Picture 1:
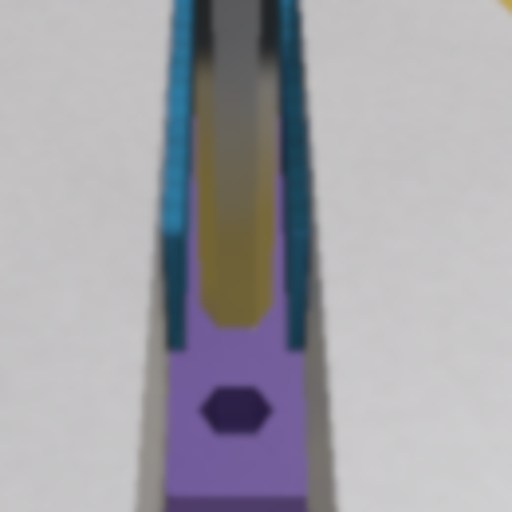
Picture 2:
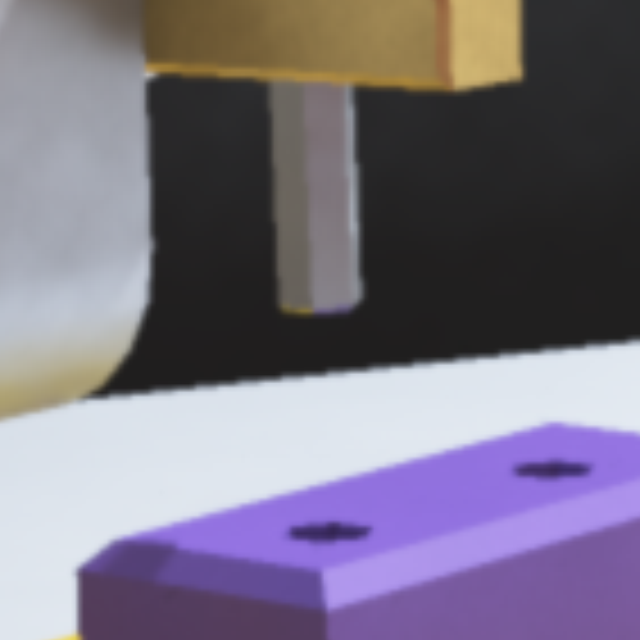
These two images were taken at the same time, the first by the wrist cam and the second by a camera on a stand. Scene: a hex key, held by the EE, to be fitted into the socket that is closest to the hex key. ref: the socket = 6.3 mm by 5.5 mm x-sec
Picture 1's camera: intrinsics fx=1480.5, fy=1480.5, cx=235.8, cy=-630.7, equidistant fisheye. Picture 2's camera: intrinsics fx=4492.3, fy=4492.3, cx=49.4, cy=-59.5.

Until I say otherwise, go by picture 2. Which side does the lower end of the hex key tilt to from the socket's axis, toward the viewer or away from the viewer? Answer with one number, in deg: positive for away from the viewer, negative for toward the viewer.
0.4

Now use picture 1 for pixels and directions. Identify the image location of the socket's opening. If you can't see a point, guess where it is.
(236, 410)

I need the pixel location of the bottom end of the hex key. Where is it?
(236, 307)

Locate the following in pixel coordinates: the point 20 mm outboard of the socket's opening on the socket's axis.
(236, 265)

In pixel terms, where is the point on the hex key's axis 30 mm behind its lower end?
(236, 27)

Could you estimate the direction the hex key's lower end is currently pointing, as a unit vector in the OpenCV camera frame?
[0.00, 0.96, 0.28]

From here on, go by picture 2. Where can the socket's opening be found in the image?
(327, 532)

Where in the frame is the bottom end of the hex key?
(320, 307)

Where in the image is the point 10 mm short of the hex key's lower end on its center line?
(313, 153)

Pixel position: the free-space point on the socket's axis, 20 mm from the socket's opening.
(317, 225)

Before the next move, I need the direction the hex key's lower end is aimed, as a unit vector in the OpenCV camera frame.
[0.04, 1.00, 0.08]

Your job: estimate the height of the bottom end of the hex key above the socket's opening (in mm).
14.7 mm

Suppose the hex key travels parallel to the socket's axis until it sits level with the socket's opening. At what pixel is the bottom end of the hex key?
(327, 532)

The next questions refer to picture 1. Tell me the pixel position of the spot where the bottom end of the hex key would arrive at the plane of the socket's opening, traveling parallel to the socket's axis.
(236, 410)

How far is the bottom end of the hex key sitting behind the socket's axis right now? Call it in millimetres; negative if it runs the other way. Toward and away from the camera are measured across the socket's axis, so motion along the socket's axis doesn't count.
0.0
